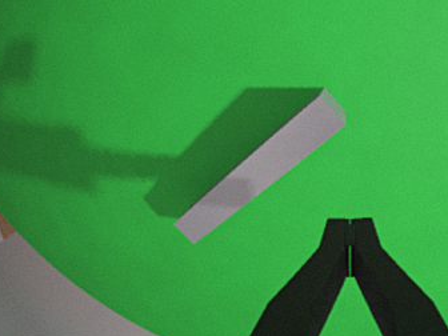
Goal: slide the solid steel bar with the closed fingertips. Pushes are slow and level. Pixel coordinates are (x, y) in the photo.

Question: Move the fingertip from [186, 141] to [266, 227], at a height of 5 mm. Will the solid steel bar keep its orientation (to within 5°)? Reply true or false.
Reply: false
